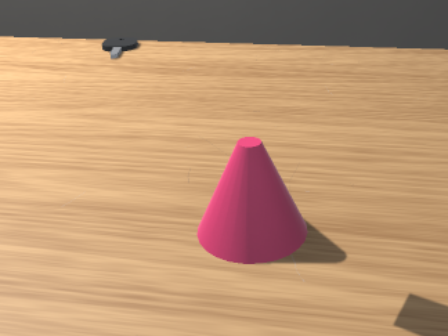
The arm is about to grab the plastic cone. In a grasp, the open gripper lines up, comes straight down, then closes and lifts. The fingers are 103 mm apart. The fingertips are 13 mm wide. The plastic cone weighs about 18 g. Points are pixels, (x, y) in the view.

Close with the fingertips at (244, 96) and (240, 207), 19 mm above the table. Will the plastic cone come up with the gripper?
Yes
